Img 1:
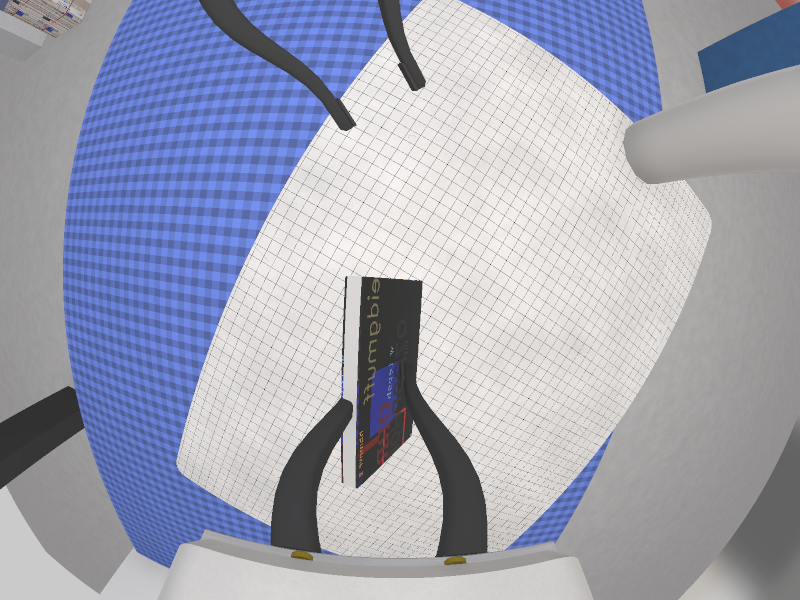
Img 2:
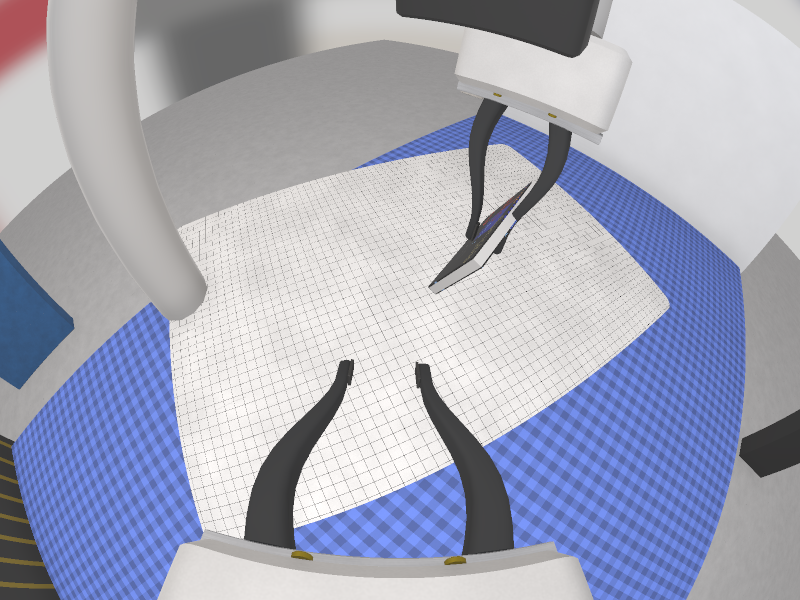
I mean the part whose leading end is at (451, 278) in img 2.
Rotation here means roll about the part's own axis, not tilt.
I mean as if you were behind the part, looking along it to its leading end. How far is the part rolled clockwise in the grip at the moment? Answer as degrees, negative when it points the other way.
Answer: -26
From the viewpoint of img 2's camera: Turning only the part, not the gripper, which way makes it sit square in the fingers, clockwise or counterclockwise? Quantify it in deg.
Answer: Counterclockwise, 26 degrees
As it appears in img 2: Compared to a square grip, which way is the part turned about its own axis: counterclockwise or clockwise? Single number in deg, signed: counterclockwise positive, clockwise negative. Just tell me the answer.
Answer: -26
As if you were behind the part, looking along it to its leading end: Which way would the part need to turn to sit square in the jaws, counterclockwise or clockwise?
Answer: Clockwise
